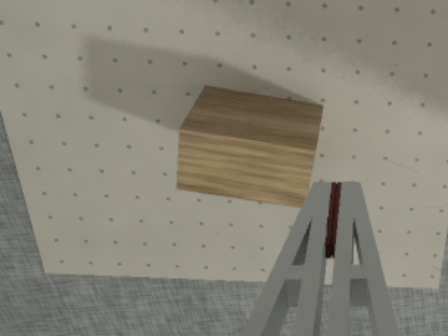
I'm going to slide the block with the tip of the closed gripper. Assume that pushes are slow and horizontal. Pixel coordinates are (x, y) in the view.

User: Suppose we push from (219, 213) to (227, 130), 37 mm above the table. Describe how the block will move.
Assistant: It slides, and turns clockwise by about 40° (seen from above).
